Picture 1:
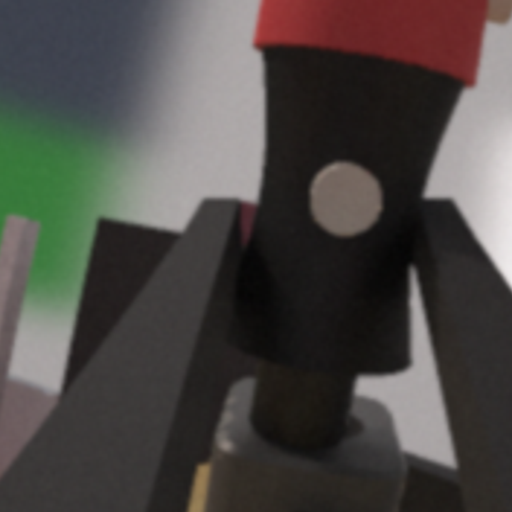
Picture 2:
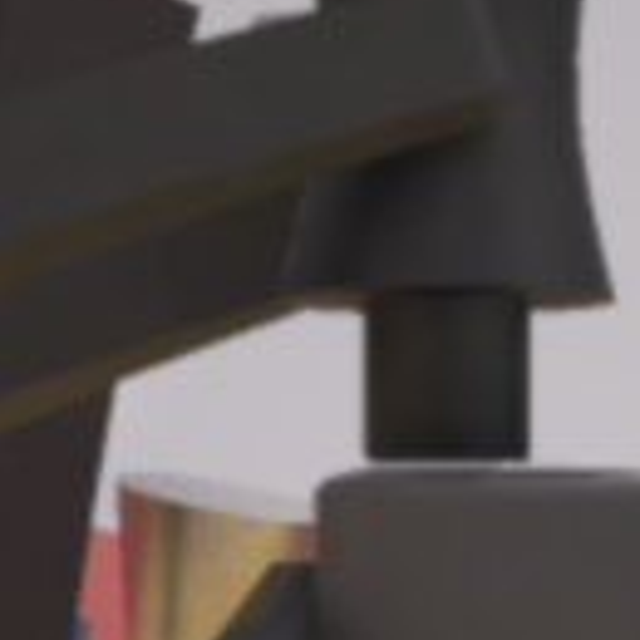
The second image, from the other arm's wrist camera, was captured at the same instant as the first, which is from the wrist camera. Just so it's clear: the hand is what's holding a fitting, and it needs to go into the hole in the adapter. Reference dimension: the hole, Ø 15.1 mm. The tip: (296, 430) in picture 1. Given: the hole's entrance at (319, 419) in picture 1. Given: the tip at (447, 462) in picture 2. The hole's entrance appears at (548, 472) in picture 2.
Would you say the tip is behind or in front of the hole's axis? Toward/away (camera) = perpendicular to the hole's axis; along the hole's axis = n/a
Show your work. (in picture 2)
Picture 2: tip at (447, 462), hole at (548, 472)
Picture 1: tip at (296, 430), hole at (319, 419)
Let g be the gap along the axis, d the offset away from picture 2's camera, and s the offset to the right in picture 2
s ≈ -8.7 mm
In picture 2 it looks 1.0 mm out along the axis: 1.0 g + 0.04 d = 1.0
In picture 1 it looks -3.1 mm across the axis (right is positive): -0.99 d - 0.11 s = -3.1
Solving: g = 0.8 mm, d = 4.1 mm
Answer: Behind
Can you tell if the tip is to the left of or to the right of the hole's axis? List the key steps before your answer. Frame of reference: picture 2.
Tip at (447, 462), hole at (548, 472)
Gap along the axis ≈ 0.8 mm
Pushed straight in, it lands at (447, 471)
Its miss has a component of 101.1 px to the left
Scale that way ≈ 11.56 px/mm
Offset = 101.1 / 11.56 = 8.7 mm
Answer: Left
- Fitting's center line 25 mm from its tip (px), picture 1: (326, 271)
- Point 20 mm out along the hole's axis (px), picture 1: (342, 302)
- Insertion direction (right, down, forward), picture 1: [-0.18, 0.98, 0.06]
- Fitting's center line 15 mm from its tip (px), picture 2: (446, 292)
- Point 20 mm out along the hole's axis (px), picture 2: (548, 238)
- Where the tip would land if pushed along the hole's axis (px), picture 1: (295, 435)
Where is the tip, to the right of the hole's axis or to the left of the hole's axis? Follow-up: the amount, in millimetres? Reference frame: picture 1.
3.2 mm left
